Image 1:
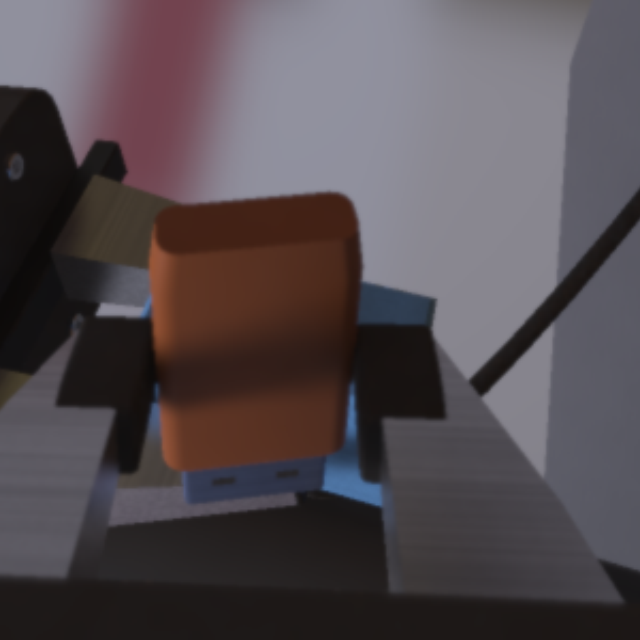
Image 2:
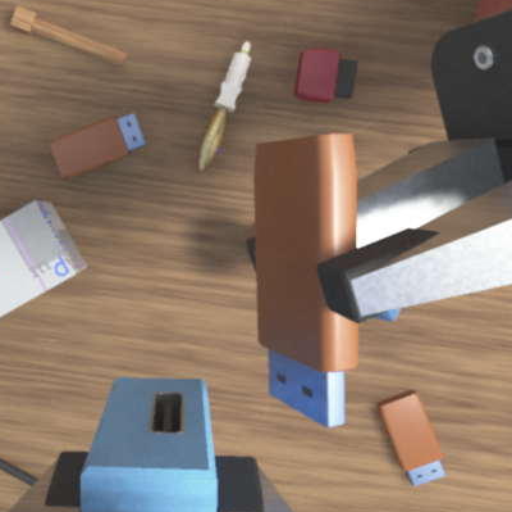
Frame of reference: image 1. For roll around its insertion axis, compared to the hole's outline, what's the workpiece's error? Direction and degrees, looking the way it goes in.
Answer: Counterclockwise 24°
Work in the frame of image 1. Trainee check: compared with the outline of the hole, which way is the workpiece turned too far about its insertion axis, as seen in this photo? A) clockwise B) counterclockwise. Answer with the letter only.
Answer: B
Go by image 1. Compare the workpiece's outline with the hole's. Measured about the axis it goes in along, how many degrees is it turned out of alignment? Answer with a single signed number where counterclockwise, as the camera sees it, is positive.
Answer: +24 degrees
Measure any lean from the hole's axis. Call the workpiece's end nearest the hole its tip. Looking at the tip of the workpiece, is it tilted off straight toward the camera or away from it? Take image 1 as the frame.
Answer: Toward
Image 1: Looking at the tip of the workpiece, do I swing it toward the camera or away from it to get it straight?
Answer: Away
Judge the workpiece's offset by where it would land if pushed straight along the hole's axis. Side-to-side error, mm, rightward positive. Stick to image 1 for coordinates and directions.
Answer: -5.3 mm
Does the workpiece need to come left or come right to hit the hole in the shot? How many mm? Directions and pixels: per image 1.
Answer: Right, 5.3 mm
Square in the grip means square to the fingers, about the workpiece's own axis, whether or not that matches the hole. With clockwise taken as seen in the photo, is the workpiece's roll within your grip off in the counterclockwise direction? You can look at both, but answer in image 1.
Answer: Yes
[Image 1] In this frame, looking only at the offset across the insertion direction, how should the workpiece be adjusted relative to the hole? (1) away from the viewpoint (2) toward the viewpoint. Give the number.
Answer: 1
